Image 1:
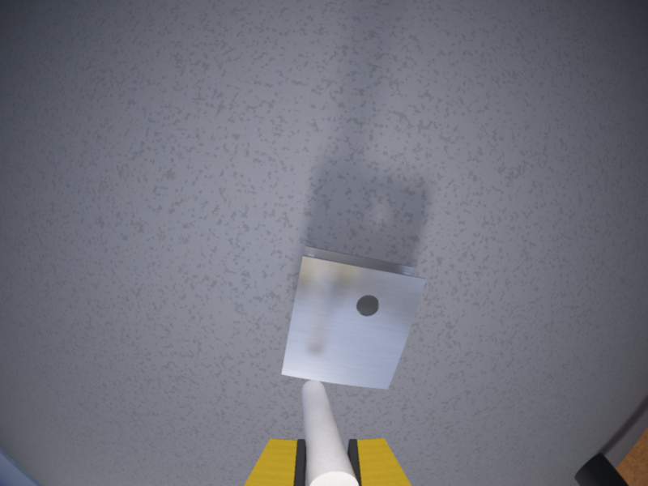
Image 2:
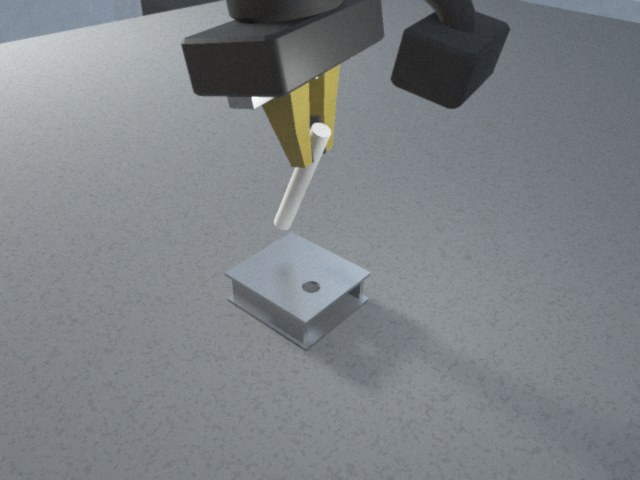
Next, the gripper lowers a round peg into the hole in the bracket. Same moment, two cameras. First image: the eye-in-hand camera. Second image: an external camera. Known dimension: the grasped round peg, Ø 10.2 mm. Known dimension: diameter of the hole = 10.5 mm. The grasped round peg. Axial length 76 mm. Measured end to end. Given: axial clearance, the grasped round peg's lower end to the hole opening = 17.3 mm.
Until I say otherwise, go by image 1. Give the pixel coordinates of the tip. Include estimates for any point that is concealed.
(313, 390)
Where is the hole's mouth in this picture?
(367, 305)
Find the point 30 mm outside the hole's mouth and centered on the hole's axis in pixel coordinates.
(379, 339)
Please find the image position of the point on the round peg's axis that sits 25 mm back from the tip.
(317, 409)
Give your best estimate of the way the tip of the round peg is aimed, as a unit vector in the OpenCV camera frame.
[-0.09, 0.20, 0.97]
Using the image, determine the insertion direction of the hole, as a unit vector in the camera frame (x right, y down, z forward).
[0.00, -0.20, 0.98]
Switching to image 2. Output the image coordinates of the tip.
(282, 223)
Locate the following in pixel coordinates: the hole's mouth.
(311, 286)
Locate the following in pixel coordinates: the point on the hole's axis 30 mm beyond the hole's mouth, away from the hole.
(311, 243)
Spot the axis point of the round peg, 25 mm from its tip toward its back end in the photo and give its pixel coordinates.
(293, 196)
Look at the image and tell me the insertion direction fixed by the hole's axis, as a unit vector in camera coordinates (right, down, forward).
[-0.01, 0.82, 0.57]
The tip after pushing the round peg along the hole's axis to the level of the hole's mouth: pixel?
(283, 247)
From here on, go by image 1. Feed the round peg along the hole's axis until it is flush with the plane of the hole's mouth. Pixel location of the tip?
(314, 368)
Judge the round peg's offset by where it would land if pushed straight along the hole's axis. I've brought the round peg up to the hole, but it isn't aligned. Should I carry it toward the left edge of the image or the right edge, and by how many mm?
The right edge, 28 mm
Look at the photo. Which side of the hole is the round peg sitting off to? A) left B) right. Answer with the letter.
A
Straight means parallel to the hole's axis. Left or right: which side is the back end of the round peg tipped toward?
Right
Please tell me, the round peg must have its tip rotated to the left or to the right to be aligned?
To the right.
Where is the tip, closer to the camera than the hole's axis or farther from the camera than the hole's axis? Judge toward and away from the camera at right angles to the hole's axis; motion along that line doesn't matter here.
farther
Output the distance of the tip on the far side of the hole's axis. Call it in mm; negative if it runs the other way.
32
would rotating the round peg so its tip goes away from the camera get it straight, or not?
no
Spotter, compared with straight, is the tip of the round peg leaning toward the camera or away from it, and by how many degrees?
Away from the camera, 23°
